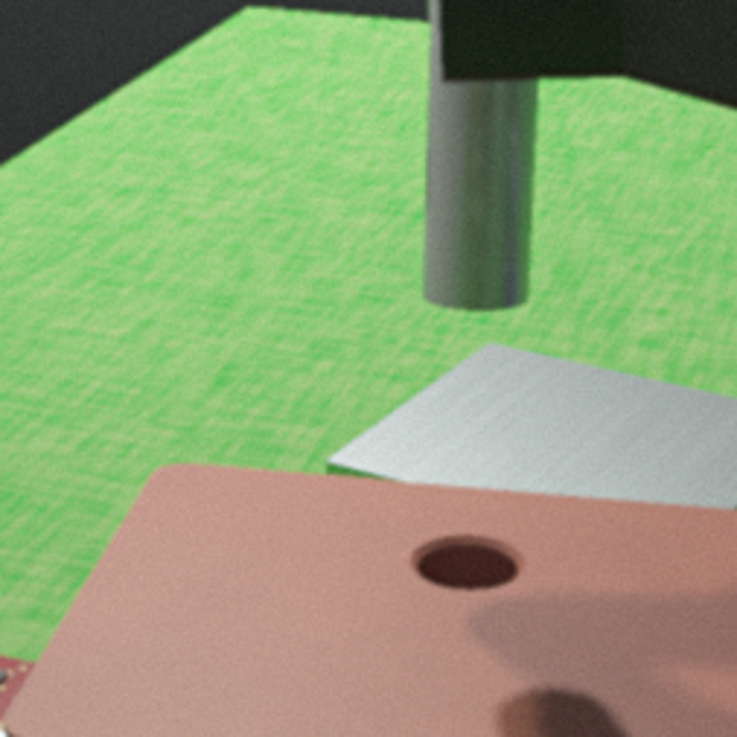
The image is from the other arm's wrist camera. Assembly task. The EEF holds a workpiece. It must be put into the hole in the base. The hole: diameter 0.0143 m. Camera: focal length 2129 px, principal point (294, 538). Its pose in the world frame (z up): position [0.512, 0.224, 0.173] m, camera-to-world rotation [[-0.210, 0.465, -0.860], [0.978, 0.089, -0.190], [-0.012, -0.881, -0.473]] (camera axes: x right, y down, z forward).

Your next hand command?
Tilt the workpiece's back end 6.7 degrees towards the camera, pivoting on its lower end. Move the workpiece 1.8 mm away from the camera. Then guide it straight in.
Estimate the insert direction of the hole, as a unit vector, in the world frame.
[0.00, 0.00, -1.00]
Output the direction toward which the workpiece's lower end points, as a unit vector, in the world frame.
[0.12, 0.01, -0.99]
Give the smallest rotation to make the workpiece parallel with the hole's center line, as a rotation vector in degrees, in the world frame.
[0, 7, 0]
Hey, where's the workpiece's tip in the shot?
(475, 297)
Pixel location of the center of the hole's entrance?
(467, 562)
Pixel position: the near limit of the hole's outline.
(466, 587)
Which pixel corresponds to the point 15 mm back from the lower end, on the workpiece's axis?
(479, 183)
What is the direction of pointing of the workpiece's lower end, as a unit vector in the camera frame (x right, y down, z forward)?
[-0.01, 0.93, 0.37]
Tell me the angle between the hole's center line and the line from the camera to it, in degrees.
61.2
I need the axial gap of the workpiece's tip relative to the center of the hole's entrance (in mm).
40.6
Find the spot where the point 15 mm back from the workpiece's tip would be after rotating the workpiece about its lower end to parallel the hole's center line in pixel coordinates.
(478, 187)
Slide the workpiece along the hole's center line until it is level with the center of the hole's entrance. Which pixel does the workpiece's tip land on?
(467, 568)
